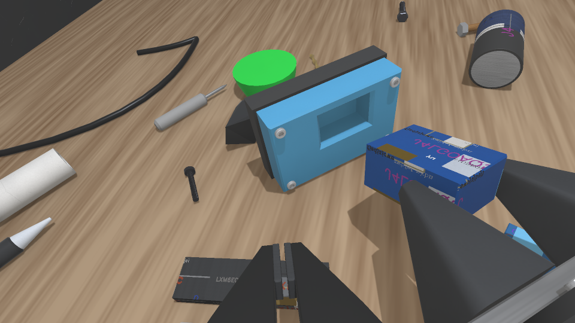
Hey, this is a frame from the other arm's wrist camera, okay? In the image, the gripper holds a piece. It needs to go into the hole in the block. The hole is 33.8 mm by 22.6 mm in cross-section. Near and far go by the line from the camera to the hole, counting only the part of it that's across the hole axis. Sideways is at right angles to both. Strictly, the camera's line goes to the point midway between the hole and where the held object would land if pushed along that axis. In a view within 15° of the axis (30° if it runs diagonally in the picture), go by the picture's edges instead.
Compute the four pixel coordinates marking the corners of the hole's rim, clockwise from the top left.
(320, 117), (372, 94), (370, 124), (322, 146)
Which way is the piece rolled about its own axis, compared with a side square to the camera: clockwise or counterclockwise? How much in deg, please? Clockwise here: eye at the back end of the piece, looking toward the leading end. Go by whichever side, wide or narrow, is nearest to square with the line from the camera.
Counterclockwise, 33°
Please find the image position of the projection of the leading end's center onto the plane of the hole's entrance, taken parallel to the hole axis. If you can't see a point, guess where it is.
(346, 114)
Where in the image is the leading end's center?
(388, 153)
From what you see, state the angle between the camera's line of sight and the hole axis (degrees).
51°
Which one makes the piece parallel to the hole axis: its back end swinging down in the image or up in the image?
Down
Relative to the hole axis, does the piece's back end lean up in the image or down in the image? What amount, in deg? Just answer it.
Up, 17°
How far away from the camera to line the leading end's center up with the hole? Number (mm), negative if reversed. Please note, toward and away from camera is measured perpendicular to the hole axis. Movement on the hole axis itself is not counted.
4
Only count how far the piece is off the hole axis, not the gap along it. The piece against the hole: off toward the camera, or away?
toward the camera
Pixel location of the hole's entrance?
(346, 120)
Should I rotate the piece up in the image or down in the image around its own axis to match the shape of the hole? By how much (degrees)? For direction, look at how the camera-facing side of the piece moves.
Down, 13°
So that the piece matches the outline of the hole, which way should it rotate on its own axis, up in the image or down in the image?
Down
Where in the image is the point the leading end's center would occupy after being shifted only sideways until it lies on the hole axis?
(387, 160)
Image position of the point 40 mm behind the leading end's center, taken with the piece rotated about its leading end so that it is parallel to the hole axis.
(450, 212)
